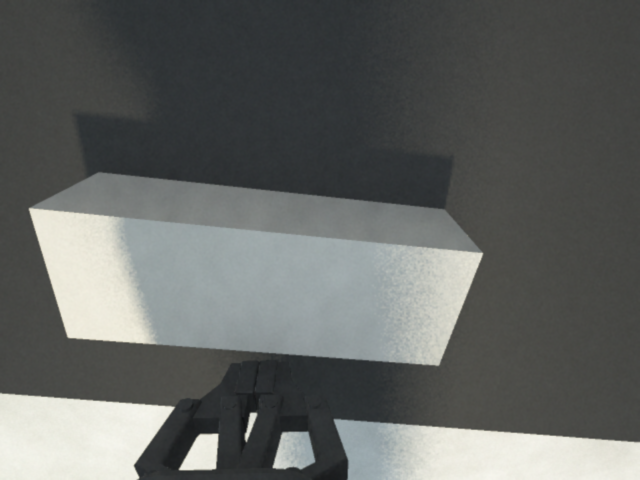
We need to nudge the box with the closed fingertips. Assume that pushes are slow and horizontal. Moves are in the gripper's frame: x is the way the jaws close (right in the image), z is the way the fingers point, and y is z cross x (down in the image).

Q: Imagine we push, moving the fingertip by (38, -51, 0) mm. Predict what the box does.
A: It slides, and turns counterclockwise by about 20° (seen from above).

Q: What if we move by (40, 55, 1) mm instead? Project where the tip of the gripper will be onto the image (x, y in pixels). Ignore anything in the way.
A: (355, 446)

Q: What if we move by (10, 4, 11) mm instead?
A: (288, 357)
